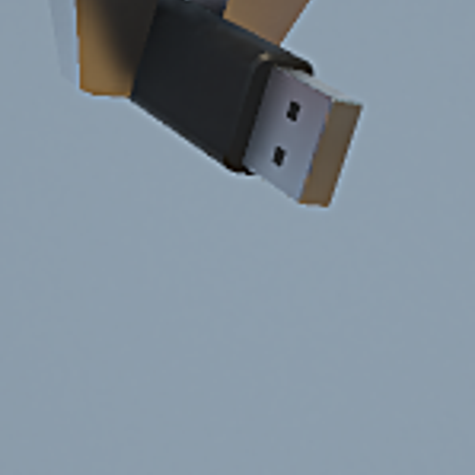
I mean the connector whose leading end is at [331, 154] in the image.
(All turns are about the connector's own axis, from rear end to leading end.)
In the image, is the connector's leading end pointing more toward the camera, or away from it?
toward
